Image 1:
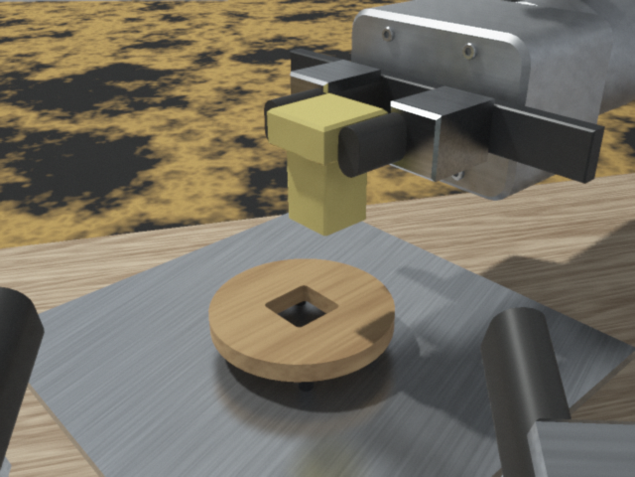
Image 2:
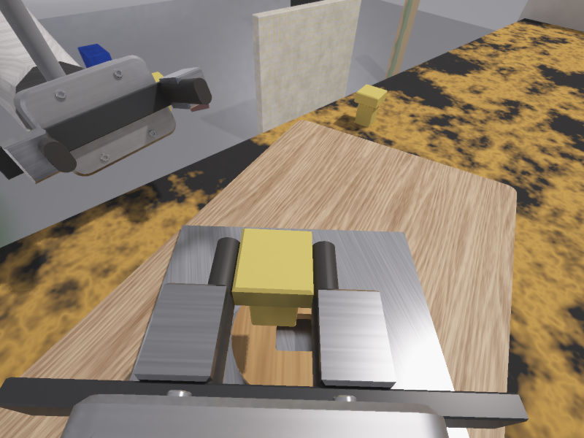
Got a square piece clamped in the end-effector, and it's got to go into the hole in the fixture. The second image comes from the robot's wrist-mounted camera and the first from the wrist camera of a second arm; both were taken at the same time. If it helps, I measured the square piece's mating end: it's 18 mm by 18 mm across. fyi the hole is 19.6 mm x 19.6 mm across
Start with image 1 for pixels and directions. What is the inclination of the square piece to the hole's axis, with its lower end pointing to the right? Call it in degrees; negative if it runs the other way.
-0.1
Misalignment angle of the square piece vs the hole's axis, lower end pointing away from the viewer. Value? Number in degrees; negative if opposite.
-0.9
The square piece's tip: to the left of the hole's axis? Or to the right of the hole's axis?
right
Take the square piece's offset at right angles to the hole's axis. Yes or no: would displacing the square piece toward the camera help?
No
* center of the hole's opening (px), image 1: (301,305)
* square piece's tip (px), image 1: (327,218)
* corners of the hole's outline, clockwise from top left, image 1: (262,304), (304,284), (341,306), (298,328)
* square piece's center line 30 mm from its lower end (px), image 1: (327,127)
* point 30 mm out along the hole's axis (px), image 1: (299,229)
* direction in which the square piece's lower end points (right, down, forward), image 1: [0.02, 0.88, 0.47]
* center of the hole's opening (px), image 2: (294,331)
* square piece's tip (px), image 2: (274,304)
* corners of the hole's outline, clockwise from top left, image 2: (276,313), (312,313), (314,351), (275,350)
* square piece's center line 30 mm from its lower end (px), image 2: (275,266)
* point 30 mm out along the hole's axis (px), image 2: (297,305)
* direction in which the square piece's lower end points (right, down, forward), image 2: [-0.05, 0.67, 0.74]
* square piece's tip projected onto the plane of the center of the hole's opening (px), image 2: (275,337)
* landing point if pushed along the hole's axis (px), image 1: (327,313)
